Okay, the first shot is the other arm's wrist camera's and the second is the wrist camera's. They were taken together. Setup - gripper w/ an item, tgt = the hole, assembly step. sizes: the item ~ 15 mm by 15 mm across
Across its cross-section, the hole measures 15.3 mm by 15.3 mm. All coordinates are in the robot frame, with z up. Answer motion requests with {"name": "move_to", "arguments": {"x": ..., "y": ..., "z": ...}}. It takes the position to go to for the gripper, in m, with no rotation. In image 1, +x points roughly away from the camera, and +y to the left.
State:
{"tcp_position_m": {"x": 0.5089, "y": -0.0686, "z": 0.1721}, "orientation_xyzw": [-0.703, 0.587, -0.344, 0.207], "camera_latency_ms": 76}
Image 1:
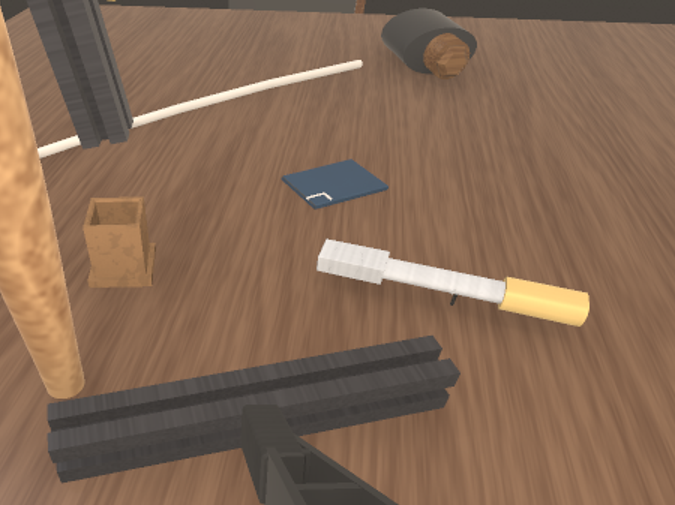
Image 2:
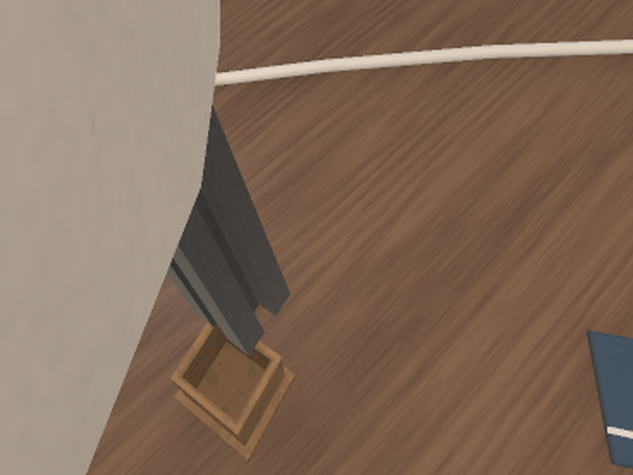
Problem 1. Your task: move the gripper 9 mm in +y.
{"name": "move_to", "arguments": {"x": 0.5089, "y": -0.0596, "z": 0.1721}}
